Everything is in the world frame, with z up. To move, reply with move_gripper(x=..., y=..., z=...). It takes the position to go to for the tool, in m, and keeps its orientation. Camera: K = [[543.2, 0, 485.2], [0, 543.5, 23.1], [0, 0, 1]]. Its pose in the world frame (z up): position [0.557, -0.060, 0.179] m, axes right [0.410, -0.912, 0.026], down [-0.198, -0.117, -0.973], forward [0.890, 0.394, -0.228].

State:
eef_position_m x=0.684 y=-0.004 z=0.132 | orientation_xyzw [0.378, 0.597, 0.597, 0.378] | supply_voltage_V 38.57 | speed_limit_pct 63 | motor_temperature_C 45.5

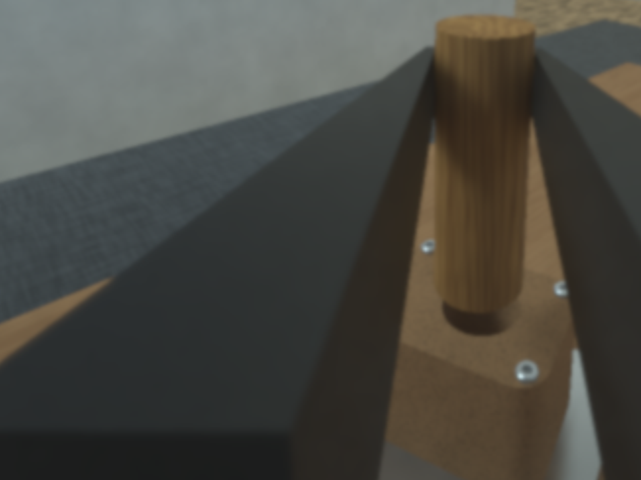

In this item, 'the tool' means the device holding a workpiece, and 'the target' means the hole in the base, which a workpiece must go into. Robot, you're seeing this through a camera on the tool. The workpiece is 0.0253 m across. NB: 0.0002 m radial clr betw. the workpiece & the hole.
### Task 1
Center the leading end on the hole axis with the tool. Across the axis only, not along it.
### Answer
move_gripper(x=0.700, y=0.002, z=0.132)

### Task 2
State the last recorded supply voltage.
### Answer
38.57 V

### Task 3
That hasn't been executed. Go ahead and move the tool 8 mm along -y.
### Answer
move_gripper(x=0.684, y=-0.012, z=0.132)
